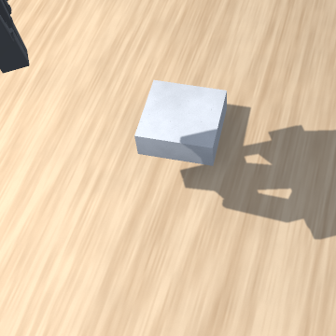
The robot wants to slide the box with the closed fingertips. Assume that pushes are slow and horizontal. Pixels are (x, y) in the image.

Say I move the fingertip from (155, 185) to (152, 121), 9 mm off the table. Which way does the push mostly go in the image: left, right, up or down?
up

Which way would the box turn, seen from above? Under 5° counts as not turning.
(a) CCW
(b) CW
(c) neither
b
